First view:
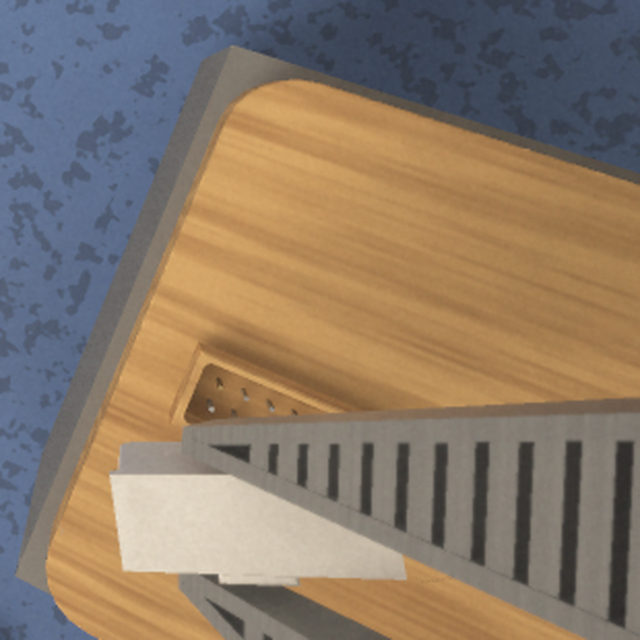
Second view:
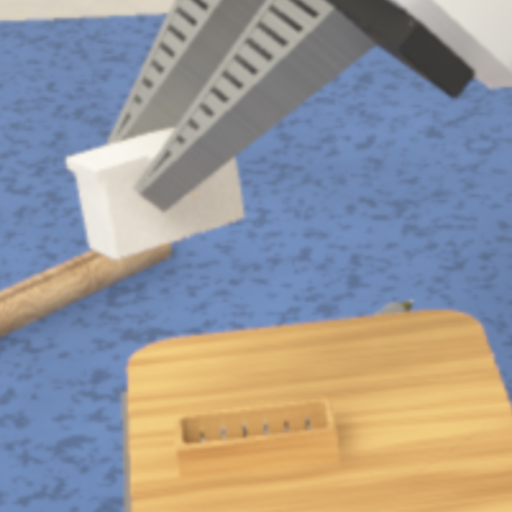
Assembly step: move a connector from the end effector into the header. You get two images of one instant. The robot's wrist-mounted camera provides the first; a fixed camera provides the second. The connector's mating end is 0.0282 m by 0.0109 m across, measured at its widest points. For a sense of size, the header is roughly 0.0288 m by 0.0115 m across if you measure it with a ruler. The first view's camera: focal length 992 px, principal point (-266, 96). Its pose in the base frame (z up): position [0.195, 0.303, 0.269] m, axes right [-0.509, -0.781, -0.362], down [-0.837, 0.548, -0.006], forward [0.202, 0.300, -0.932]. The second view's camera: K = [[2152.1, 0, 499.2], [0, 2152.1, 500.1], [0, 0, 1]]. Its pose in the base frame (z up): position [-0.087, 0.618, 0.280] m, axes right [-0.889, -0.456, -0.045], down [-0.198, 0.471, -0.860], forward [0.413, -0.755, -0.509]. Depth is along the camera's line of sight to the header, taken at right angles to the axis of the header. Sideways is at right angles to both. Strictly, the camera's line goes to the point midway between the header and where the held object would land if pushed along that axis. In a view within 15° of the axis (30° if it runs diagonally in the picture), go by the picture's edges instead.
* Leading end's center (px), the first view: (236, 482)
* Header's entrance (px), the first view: (281, 429)
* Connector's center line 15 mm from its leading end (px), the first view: (248, 517)
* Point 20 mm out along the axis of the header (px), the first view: (302, 470)
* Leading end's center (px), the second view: (168, 232)
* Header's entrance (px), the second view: (254, 422)
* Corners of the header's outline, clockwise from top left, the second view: (180, 417), (324, 400), (329, 427), (182, 444)
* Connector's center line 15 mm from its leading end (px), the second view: (154, 155)
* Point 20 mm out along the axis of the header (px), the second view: (243, 331)
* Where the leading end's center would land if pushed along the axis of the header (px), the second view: (194, 428)
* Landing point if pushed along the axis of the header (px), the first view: (209, 395)
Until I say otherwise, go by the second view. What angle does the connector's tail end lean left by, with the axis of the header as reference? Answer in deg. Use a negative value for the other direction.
2
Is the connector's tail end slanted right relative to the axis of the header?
No
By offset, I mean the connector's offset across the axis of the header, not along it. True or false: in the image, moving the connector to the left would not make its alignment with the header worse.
False
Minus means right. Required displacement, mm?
-11.8 mm
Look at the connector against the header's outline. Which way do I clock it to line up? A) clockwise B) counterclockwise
A
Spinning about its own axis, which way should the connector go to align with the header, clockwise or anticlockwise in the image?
It should go clockwise.
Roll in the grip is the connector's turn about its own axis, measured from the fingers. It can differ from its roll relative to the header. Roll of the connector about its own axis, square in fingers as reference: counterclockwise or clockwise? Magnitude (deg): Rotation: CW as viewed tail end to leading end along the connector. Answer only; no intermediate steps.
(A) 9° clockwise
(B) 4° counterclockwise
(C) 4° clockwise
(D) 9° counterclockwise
D
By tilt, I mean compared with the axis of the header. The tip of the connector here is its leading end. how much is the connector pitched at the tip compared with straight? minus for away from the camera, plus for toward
+4°
